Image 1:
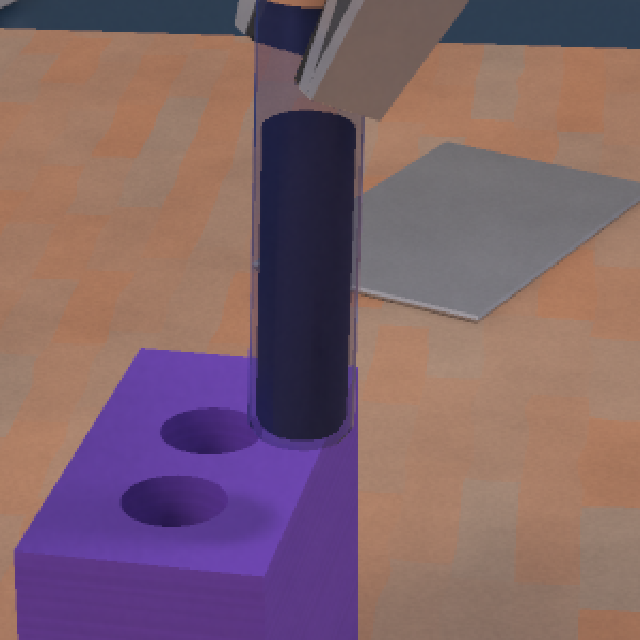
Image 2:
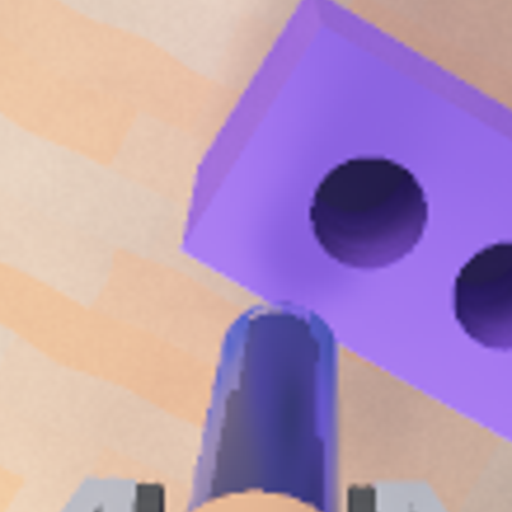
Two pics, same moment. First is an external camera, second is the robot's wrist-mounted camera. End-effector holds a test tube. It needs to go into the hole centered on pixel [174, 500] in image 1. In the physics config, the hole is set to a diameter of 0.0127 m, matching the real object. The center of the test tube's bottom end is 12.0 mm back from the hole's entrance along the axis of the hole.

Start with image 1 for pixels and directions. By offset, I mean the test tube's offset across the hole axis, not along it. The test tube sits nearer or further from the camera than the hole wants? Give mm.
Nearer, 5 mm.

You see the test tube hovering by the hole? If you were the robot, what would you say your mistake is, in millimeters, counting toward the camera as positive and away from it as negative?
+5 mm

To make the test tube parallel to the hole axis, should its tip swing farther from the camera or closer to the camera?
Closer

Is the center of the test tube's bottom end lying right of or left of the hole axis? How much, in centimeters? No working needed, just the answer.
1.5 cm right

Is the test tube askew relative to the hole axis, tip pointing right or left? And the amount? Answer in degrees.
2 degrees left

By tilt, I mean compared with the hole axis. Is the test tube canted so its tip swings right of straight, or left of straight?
Left
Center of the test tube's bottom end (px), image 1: (300, 427)
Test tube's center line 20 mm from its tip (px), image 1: (305, 268)
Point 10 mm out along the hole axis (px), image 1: (172, 423)
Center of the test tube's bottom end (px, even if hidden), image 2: (279, 354)
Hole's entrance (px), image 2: (369, 213)
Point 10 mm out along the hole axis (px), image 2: (375, 234)
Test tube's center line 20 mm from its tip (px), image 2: (273, 422)
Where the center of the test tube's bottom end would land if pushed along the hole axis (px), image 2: (278, 322)
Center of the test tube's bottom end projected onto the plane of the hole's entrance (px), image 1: (301, 520)
